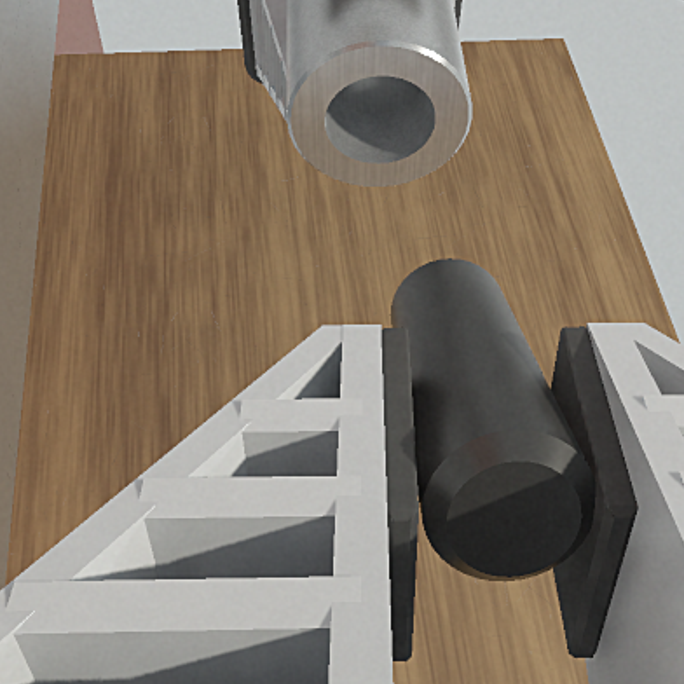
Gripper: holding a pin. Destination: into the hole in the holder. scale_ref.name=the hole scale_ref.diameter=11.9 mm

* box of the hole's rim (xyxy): [324, 76, 435, 163]
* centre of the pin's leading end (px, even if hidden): [446, 308]
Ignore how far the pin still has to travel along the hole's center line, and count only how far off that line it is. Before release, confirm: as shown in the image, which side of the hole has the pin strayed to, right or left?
Right
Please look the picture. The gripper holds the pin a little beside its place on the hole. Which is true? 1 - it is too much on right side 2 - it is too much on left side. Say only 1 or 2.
1
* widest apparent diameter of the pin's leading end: 86 px
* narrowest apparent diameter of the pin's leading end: 79 px
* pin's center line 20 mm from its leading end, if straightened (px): [474, 520]
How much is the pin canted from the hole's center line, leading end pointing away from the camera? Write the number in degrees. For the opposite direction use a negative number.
30
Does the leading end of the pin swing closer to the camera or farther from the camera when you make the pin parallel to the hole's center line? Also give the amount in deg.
30° closer
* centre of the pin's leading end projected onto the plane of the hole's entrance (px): [418, 102]
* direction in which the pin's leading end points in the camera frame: [-0.07, -0.37, 0.93]
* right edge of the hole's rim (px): [435, 115]
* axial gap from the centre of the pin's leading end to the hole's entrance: 28 mm
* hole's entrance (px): [380, 121]
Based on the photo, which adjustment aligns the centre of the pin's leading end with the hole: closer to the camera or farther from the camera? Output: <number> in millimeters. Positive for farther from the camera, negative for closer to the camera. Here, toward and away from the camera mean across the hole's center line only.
2
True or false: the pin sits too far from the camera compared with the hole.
False
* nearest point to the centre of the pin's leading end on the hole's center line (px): [399, 328]
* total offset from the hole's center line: 5 mm
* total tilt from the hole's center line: 30°
